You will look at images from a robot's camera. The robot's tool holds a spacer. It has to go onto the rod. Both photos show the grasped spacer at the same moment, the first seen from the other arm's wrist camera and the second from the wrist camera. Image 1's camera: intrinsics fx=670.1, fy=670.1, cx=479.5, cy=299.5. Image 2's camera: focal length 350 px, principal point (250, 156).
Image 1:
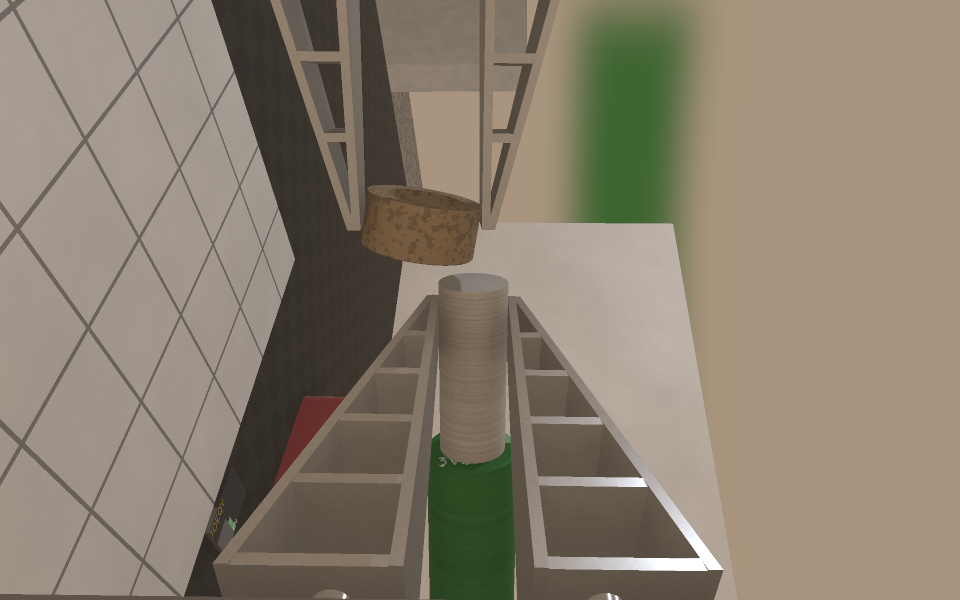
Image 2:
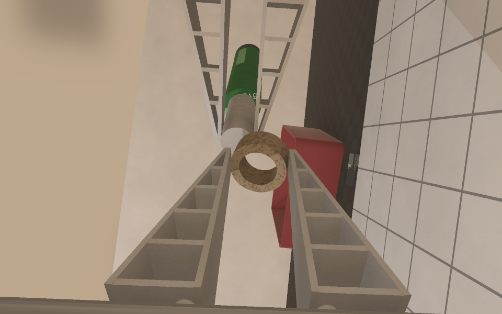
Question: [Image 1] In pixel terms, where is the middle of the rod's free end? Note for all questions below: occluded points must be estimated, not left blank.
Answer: (473, 282)
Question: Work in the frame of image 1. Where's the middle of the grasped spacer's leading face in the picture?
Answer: (417, 249)
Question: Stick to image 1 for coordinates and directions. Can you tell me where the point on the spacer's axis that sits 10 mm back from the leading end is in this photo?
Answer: (423, 209)
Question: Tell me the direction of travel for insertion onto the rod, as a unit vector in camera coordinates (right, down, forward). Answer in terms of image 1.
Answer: [-0.01, 0.95, 0.31]
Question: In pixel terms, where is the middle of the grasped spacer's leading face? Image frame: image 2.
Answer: (262, 155)
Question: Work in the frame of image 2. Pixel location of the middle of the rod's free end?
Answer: (236, 142)
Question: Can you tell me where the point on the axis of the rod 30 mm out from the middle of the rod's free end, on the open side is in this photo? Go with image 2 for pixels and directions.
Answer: (232, 175)
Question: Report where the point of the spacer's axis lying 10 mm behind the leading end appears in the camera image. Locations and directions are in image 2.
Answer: (258, 165)
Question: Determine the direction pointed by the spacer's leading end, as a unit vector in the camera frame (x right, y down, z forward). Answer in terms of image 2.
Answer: [0.20, -0.52, 0.83]
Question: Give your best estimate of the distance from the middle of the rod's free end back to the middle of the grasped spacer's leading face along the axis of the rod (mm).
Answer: 8 mm
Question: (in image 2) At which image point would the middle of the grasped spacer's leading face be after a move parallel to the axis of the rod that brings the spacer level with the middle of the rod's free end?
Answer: (262, 147)
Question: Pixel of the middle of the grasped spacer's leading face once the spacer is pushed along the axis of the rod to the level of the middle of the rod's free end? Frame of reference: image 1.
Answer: (418, 279)
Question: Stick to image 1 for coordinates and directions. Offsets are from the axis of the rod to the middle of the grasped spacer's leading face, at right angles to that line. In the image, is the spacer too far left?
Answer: Yes
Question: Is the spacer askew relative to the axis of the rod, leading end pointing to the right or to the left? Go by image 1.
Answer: left
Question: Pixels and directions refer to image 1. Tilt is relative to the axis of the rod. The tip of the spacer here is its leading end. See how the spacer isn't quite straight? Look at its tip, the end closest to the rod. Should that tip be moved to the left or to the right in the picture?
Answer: Right
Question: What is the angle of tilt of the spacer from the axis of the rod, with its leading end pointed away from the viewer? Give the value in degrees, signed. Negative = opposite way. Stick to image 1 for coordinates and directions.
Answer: 0
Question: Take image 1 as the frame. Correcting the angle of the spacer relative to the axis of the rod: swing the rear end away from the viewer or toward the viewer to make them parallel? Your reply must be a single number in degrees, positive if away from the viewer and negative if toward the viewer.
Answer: 0
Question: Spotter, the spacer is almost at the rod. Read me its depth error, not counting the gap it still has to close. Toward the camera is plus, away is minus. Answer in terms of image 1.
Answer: -3 mm
